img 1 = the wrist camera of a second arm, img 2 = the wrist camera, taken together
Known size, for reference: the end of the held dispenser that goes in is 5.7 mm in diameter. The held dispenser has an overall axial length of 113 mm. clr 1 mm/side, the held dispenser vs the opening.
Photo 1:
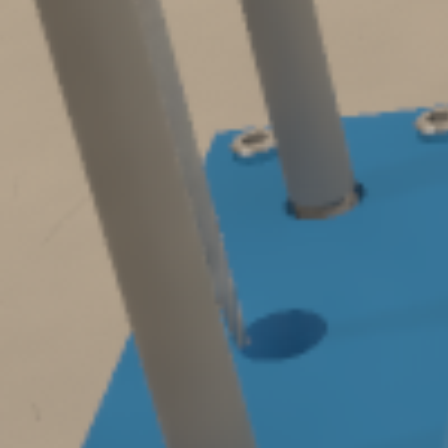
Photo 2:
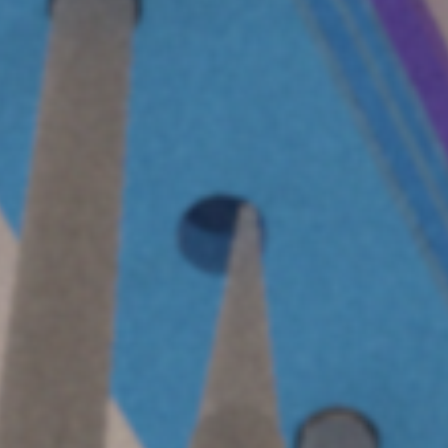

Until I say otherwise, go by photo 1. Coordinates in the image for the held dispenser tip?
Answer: (241, 343)
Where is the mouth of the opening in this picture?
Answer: (281, 335)
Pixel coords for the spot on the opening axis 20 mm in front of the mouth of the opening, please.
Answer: (226, 122)
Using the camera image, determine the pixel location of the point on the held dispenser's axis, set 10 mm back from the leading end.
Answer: (209, 247)
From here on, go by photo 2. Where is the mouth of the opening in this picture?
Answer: (221, 235)
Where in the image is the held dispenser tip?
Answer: (248, 209)
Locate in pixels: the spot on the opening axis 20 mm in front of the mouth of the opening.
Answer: (223, 359)
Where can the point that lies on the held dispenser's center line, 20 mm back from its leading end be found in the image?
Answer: (243, 307)
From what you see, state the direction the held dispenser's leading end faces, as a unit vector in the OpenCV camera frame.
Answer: [0.03, -0.39, 0.92]
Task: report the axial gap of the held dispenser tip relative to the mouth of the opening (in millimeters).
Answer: 0.4
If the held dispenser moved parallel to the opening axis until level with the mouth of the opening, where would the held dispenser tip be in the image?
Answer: (248, 207)
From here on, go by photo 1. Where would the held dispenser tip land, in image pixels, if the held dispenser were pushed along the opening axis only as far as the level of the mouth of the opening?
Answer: (242, 347)
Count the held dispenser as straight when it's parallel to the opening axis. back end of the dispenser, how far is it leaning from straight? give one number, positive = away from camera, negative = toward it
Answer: -6°
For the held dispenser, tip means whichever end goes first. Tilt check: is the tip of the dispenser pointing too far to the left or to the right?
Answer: right
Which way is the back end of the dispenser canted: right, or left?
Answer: It's canted left.
